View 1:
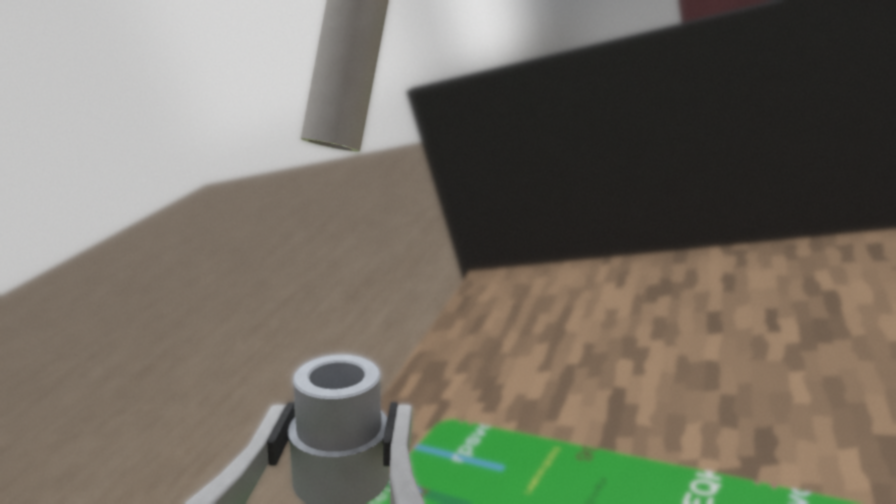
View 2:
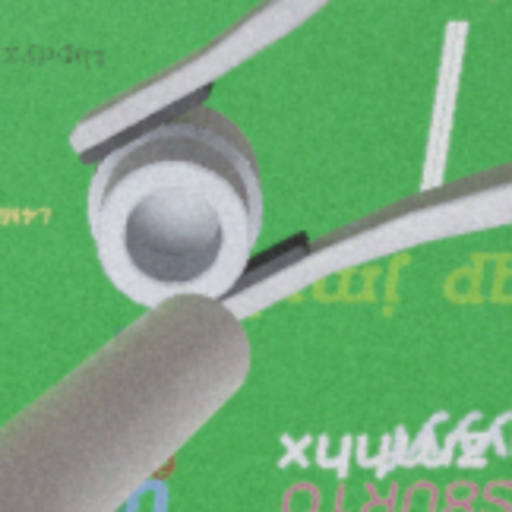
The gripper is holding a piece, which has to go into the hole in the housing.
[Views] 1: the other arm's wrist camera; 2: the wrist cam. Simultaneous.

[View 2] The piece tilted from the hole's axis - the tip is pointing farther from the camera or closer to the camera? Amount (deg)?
closer, 1 degree

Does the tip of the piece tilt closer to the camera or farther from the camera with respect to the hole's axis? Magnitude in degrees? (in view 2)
closer, 1 degree

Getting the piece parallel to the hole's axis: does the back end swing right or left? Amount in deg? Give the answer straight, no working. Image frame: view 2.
right, 20 degrees

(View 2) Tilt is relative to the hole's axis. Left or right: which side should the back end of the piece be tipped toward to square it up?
Right

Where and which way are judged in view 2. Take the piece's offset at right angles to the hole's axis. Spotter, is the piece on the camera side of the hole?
Yes

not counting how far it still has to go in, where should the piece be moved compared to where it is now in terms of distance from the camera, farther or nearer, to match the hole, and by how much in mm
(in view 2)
farther, 3.0 mm

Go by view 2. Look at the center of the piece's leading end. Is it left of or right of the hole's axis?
right
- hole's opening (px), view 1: [337, 373]
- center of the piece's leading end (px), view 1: [330, 145]
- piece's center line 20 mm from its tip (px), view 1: [353, 26]
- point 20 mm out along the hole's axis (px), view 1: [333, 277]
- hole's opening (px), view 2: [173, 237]
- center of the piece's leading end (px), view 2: [194, 348]
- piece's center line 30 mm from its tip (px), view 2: [50, 475]
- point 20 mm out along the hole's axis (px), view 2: [169, 293]
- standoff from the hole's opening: 45.0 mm
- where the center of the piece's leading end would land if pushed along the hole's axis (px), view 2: [198, 211]
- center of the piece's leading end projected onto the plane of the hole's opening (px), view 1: [339, 384]

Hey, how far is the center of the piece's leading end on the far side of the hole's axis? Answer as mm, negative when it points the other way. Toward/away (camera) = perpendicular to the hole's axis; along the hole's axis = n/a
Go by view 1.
-3.9
